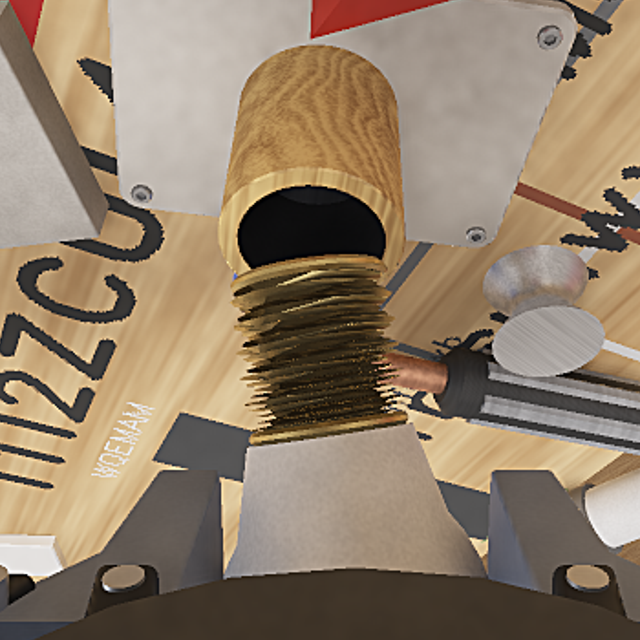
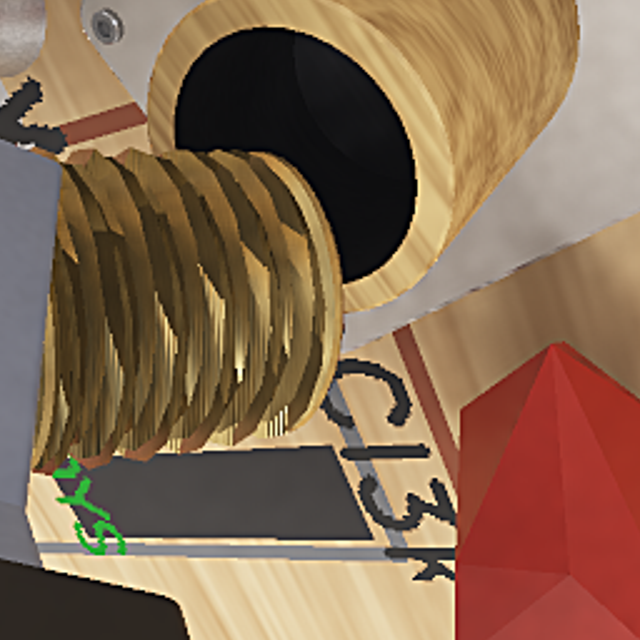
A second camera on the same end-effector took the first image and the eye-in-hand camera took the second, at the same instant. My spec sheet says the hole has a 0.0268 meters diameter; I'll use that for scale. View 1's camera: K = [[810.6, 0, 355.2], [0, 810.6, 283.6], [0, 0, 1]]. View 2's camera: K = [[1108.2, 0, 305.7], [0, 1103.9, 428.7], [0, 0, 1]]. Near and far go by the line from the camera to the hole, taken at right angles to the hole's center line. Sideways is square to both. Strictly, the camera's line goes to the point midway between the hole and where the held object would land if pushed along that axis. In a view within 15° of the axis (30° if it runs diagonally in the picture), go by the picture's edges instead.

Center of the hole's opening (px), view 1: (311, 242)
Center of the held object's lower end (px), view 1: (307, 272)
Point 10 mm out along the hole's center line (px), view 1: (309, 283)
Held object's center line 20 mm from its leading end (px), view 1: (325, 396)
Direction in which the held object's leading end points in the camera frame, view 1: [-0.15, -0.98, 0.16]
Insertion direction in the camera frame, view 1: [0.00, -0.72, 0.69]
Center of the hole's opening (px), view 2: (290, 165)
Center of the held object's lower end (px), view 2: (269, 295)
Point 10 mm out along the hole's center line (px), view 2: (238, 210)
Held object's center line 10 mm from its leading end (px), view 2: (167, 303)
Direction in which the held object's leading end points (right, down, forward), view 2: [0.84, -0.13, 0.52]
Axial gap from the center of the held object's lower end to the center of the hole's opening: 14.7 mm
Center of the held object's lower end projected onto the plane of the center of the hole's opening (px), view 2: (341, 222)
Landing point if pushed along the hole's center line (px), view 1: (311, 211)

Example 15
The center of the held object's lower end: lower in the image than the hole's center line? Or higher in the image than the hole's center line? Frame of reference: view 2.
Lower

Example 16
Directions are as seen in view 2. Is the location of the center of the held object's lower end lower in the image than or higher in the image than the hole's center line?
Lower

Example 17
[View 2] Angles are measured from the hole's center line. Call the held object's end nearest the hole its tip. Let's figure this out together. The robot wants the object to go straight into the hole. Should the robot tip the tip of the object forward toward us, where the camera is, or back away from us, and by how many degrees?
Back away from us, 10.9 degrees.

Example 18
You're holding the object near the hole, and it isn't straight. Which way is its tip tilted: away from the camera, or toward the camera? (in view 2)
toward

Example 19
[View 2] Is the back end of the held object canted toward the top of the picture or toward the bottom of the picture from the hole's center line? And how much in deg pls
33.4 degrees up

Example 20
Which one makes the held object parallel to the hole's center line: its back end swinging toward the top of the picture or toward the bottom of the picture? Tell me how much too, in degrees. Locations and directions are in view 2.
33.4 degrees down
